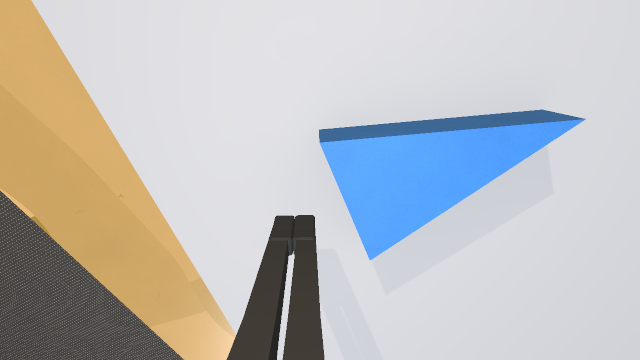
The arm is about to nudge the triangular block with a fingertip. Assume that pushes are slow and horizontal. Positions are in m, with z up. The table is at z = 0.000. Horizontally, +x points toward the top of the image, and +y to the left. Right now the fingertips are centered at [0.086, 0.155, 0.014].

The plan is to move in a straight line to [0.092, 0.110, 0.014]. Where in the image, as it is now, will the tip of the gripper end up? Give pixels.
[404, 210]

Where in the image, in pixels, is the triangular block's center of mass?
[412, 170]

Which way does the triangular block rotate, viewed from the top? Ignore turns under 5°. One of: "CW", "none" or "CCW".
CCW
